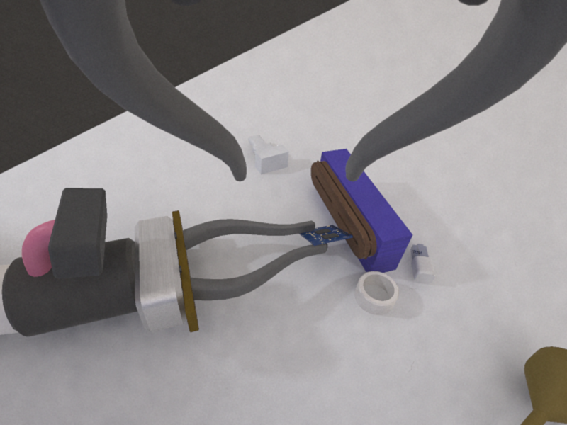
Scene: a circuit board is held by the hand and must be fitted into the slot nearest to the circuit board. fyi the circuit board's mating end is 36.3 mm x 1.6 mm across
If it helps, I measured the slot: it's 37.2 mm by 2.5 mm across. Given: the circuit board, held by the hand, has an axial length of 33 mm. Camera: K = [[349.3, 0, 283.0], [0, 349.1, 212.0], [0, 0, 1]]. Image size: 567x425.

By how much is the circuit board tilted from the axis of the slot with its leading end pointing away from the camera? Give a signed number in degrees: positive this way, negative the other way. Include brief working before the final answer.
If it were straight, the circuit board would be seen about 66° from end-on
It's seen about 66° from end-on
Its back end leans 66 - 66 = 0°
So: 0

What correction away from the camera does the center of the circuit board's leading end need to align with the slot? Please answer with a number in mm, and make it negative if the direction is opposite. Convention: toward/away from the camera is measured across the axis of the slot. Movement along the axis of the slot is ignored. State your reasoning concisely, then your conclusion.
Leading end at (342, 230), slot at (347, 227)
Gap along the axis ≈ 4.2 mm
Pushed straight in, it lands at (346, 229)
Its miss has a component of 0.9 px farther from the camera
Scale that way ≈ 0.52 px/mm
Offset = 0.9 / 0.52 = 1.7 mm
So: -1.7

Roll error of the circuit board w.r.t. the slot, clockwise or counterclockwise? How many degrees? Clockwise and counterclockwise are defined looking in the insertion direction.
Counterclockwise, 32°

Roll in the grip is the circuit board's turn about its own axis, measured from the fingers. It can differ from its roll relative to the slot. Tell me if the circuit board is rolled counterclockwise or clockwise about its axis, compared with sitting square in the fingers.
Counterclockwise

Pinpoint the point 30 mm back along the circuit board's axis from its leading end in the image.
(308, 237)

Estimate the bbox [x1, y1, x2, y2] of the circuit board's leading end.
[332, 224, 353, 237]

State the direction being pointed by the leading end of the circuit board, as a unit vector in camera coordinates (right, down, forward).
[0.95, -0.17, 0.27]

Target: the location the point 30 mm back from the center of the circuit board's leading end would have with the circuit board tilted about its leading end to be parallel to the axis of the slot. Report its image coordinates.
(308, 237)

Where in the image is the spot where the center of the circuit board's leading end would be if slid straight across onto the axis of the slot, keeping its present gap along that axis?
(342, 228)
